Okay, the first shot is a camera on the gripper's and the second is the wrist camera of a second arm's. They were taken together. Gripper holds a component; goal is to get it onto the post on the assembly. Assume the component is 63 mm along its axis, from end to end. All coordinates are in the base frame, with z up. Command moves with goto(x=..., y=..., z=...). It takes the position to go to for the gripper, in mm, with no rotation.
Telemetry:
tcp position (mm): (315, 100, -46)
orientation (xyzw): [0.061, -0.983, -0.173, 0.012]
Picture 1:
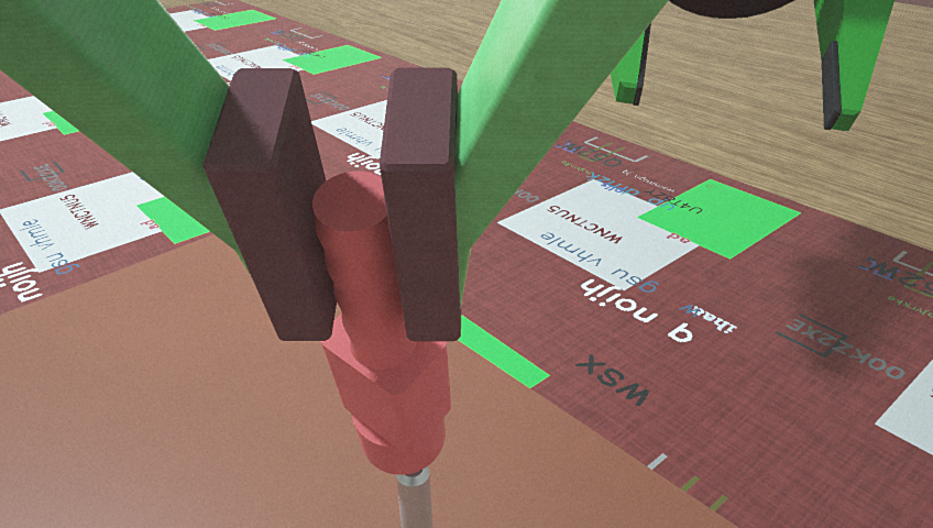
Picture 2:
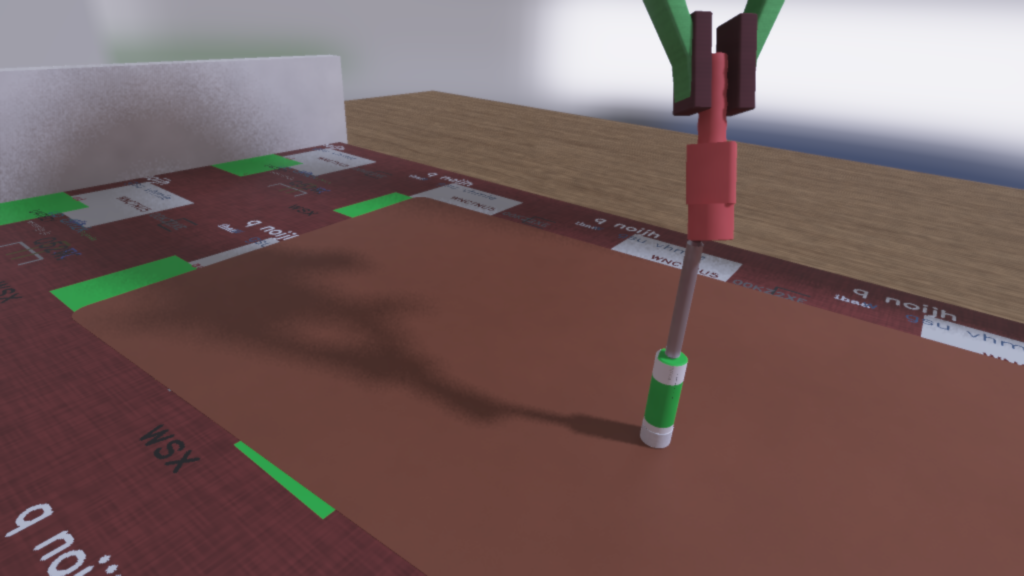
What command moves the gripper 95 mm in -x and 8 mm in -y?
goto(x=220, y=92, z=-46)
